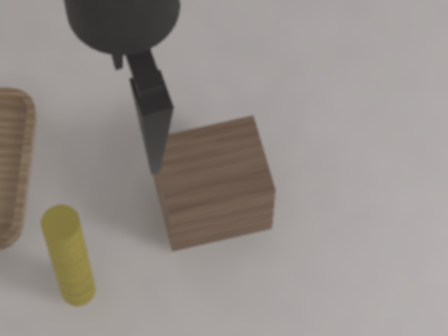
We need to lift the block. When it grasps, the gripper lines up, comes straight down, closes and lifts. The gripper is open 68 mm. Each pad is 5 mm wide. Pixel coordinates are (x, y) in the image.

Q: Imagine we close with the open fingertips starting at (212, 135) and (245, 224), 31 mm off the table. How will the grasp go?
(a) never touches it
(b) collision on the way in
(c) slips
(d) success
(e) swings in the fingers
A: d
